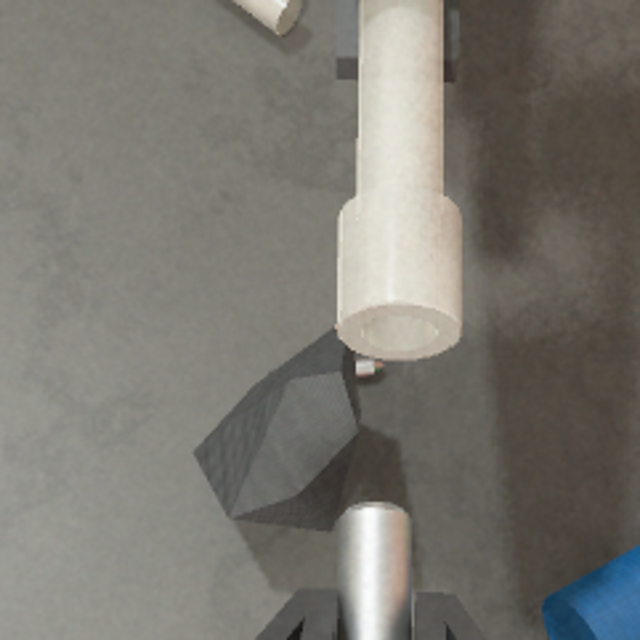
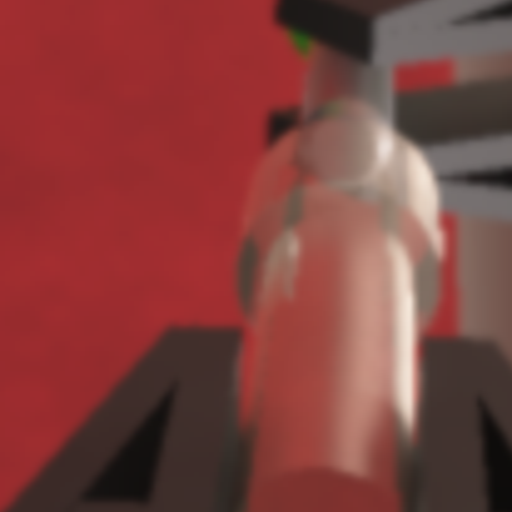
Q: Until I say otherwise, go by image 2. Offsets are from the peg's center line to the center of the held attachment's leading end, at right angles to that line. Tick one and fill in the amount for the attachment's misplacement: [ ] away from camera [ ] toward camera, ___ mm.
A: Toward camera, 2.9 mm
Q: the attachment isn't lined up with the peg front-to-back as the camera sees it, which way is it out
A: forward, toward the camera
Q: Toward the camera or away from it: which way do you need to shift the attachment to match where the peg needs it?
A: Away
